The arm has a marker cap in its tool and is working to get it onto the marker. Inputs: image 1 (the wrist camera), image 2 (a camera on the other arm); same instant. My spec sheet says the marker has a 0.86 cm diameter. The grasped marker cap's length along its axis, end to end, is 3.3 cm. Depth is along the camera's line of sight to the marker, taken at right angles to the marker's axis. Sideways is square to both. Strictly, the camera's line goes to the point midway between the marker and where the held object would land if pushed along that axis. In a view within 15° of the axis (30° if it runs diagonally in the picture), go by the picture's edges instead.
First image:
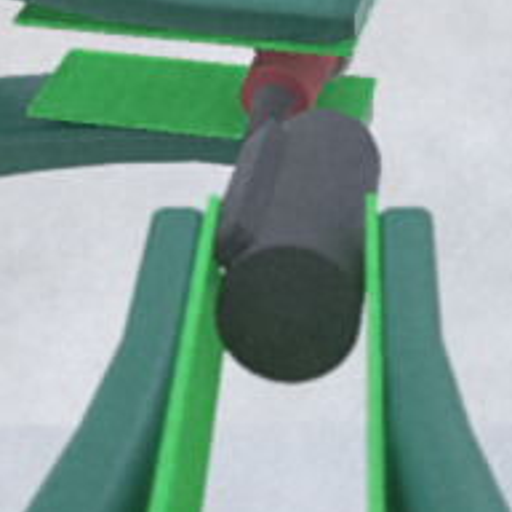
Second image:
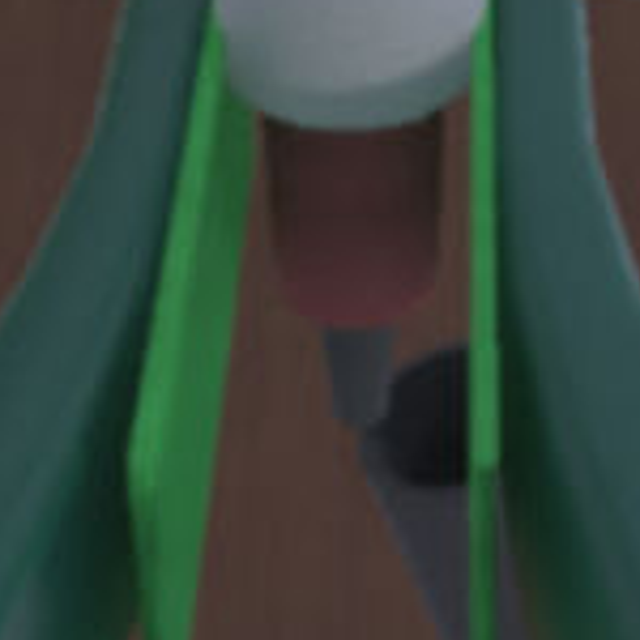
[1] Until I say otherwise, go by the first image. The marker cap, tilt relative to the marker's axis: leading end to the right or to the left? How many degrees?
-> Left, 2°
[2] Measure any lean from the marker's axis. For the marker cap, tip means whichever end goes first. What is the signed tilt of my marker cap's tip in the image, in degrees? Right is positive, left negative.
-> -2°
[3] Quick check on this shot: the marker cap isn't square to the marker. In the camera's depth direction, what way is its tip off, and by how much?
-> Away from the camera, 18°
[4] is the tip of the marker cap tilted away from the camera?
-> yes
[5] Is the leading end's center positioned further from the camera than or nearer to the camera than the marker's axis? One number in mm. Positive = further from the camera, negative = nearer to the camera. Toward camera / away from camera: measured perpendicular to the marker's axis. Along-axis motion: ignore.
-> -8
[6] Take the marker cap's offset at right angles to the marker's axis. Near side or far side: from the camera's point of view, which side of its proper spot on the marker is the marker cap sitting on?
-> Near side
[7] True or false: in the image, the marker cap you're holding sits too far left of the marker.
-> False
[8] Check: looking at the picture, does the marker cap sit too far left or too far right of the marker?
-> Too far right
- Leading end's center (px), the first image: [323, 163]
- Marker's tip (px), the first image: [254, 142]
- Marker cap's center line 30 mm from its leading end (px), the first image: [292, 297]
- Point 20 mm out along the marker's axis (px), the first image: [195, 265]
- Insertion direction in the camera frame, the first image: [0.21, -0.47, 0.86]
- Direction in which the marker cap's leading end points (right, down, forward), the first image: [0.06, -0.22, 0.97]
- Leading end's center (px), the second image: [453, 416]
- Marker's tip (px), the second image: [359, 409]
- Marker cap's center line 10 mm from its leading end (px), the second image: [502, 533]
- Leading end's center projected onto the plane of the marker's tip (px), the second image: [453, 287]
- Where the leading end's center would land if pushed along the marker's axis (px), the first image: [343, 114]
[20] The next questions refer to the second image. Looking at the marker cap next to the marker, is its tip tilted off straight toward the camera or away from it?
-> Its tip is tilted off toward the camera.
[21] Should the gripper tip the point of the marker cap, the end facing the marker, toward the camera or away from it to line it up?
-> Away from it
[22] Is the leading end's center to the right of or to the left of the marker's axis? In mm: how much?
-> Right, 5 mm
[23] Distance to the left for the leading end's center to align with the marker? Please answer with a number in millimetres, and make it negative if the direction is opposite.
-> 5
